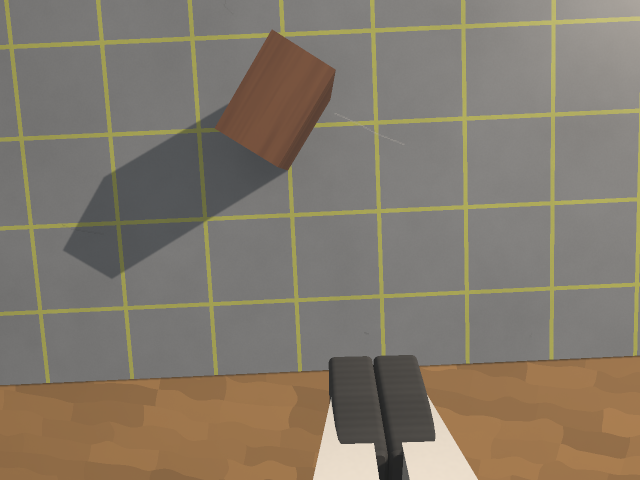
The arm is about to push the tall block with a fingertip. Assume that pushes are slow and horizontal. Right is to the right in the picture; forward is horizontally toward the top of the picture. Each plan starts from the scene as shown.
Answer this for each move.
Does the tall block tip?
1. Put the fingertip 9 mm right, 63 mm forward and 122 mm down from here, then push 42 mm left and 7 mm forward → Yes
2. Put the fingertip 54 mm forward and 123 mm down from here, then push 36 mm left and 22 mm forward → Yes
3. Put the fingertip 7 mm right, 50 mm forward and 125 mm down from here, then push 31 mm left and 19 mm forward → Yes
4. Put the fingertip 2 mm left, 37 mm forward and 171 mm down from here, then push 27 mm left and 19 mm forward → No
